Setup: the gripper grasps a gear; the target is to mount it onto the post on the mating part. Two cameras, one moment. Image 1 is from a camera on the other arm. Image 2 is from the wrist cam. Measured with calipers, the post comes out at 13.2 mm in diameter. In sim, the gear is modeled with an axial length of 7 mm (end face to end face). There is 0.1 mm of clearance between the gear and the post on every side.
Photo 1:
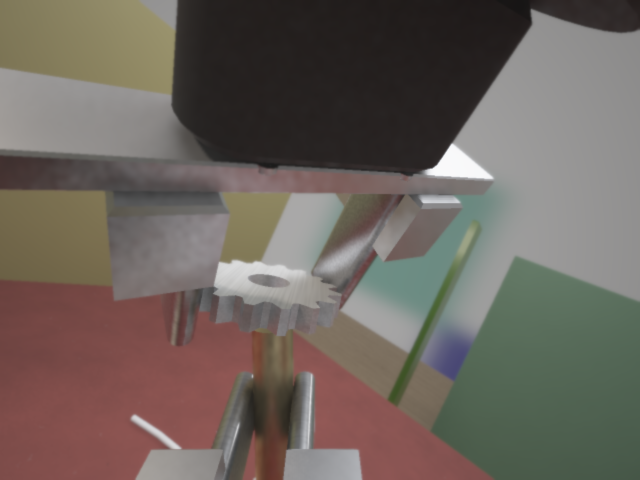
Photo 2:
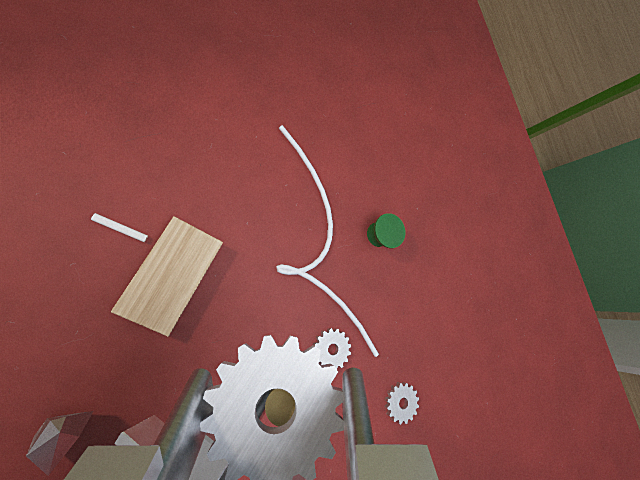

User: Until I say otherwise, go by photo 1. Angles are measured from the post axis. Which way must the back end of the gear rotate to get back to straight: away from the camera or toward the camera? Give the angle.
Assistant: Away from the camera, 2°
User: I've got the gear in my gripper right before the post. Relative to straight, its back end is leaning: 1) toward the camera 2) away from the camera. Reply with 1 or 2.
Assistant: 1
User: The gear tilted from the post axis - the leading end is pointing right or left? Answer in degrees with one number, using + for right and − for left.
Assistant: -11
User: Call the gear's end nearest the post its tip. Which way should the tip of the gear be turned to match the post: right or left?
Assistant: Right
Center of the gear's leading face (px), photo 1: [265, 302]
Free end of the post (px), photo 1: [272, 324]
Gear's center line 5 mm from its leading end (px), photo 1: [267, 287]
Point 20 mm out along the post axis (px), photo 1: [271, 263]
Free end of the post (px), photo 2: [283, 406]
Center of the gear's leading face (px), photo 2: [275, 405]
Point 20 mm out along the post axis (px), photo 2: [275, 414]
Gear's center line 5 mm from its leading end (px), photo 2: [275, 409]
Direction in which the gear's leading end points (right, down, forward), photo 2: [-0.15, 0.25, 0.96]
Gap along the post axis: 7.5 mm
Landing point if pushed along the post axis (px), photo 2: [278, 402]
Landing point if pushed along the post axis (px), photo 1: [265, 324]
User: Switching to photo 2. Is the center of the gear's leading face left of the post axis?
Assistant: Yes
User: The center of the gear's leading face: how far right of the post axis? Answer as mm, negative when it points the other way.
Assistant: -1.8
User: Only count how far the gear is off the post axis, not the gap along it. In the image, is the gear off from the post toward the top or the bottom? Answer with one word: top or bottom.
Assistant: top
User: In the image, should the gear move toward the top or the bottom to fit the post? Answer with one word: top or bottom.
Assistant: bottom
